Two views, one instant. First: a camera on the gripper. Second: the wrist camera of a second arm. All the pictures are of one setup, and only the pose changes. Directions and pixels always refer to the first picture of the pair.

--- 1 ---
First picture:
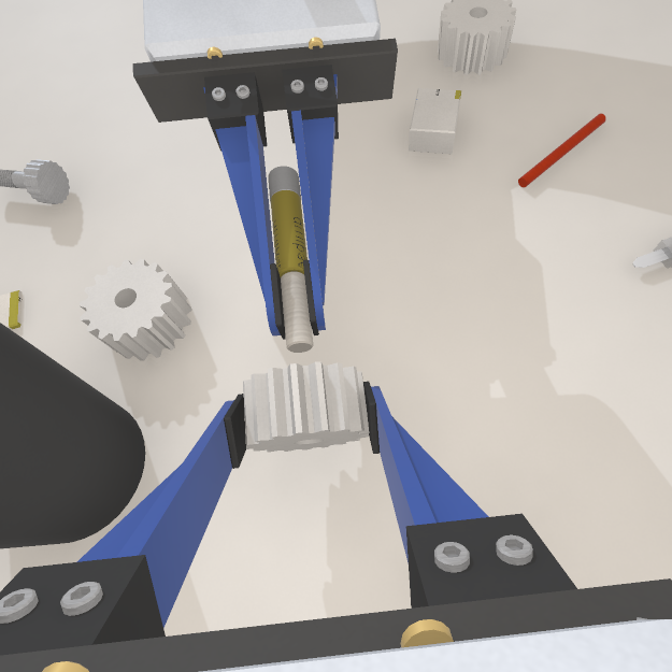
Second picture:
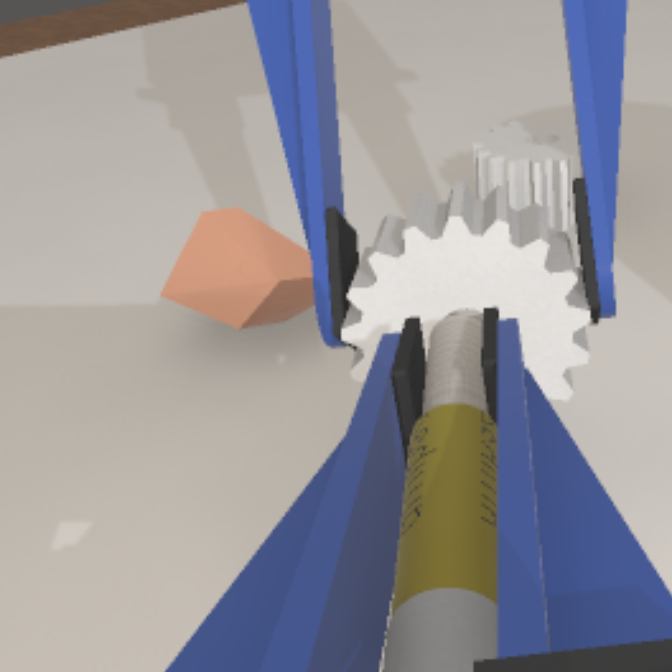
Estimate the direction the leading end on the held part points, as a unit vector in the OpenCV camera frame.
[-0.12, -0.95, 0.29]

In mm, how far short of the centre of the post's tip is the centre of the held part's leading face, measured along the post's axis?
9.3 mm

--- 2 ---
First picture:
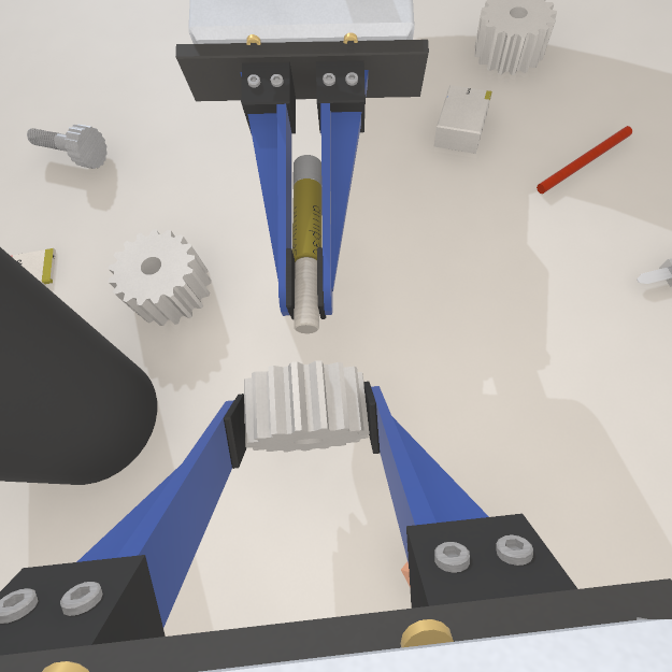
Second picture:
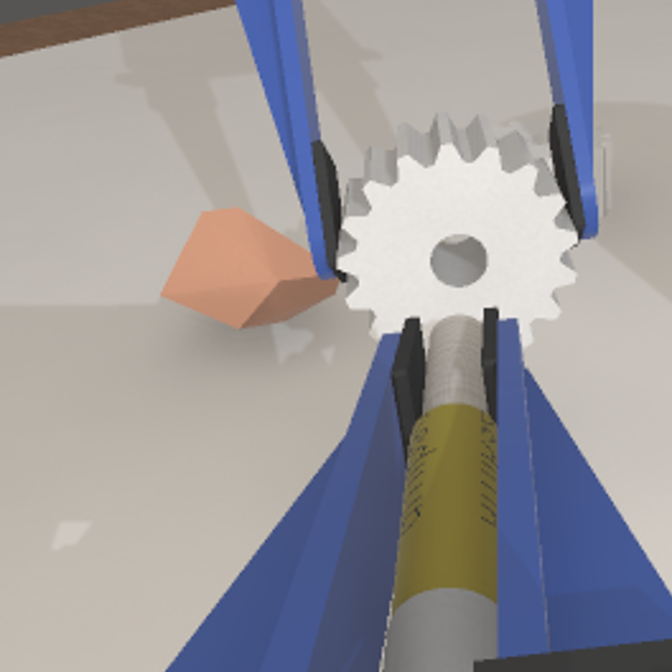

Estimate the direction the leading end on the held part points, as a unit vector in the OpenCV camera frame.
[-0.10, -0.94, 0.31]

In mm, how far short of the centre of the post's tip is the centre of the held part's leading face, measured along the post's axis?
18.9 mm

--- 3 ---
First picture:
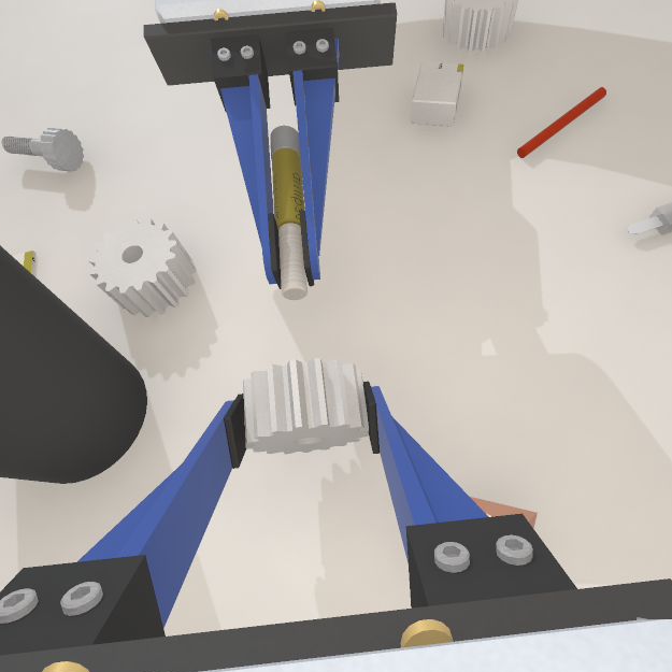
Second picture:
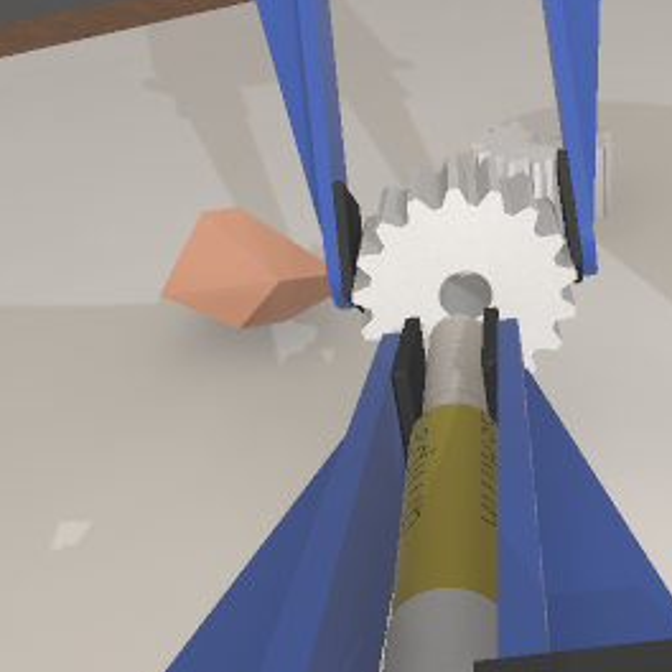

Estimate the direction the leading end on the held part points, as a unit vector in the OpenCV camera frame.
[-0.13, -0.93, 0.35]

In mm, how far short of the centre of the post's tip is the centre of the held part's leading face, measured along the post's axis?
27.4 mm

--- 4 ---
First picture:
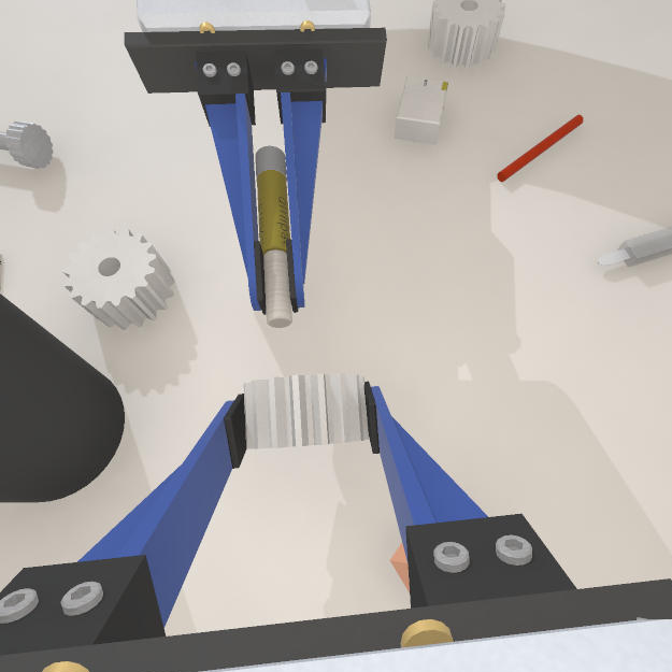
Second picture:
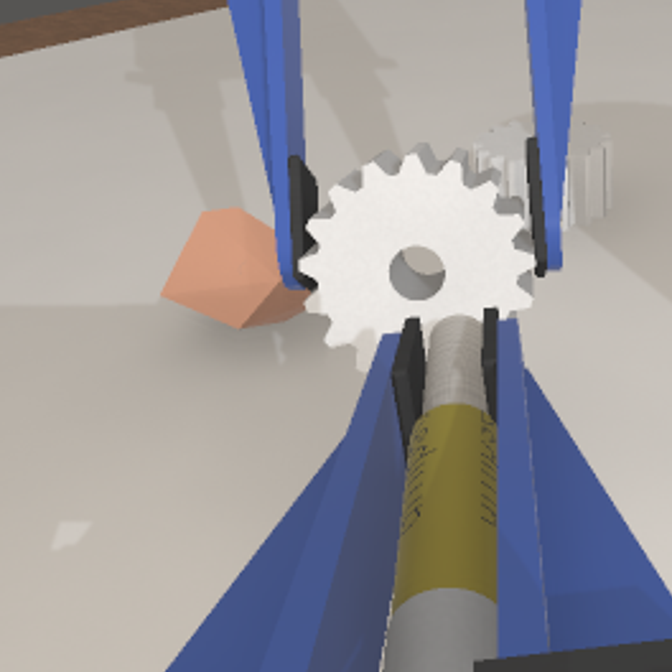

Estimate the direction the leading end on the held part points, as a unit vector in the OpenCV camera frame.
[-0.07, -0.99, 0.13]

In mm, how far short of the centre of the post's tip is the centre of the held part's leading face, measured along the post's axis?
20.8 mm
